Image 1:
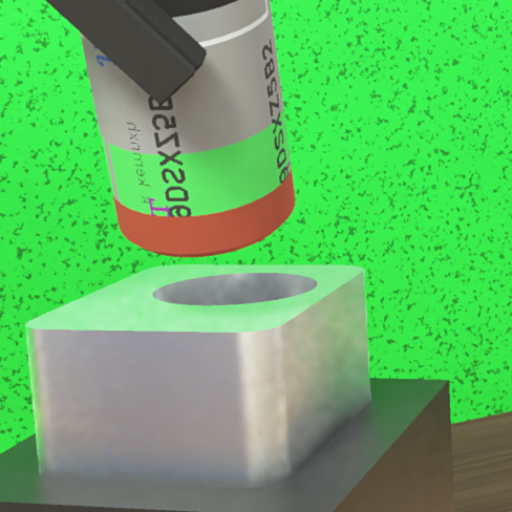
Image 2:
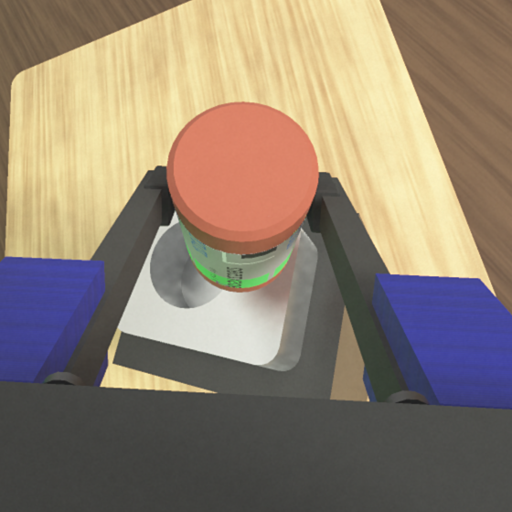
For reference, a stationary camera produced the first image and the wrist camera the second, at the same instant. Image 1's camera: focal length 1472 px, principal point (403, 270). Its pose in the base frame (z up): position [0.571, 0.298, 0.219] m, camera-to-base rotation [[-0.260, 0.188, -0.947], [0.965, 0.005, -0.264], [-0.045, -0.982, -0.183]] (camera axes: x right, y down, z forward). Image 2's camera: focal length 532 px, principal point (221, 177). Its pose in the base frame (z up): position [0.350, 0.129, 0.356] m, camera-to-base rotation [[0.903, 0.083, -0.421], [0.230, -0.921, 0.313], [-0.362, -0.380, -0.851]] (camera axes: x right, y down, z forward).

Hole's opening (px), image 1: (235, 288)
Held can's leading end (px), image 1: (208, 217)
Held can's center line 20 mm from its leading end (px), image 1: (195, 135)
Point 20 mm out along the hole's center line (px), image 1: (230, 206)
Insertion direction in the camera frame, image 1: [0.05, 0.98, 0.18]
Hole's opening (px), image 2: (190, 261)
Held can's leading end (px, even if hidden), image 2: (239, 241)
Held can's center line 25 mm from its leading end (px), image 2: (240, 221)
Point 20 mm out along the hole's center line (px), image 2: (170, 249)
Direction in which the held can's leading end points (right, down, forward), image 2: [0.02, 0.38, 0.93]
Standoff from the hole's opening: 21.9 mm
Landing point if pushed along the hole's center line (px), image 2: (257, 256)
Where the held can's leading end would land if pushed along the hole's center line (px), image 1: (215, 314)
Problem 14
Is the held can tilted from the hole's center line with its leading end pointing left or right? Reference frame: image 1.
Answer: Right
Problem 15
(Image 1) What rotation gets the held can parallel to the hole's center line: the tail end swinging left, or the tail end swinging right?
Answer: Right
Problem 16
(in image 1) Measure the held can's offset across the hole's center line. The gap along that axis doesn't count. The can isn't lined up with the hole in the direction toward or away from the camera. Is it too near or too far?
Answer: Too near
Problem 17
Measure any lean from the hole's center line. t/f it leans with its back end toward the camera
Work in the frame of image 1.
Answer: true
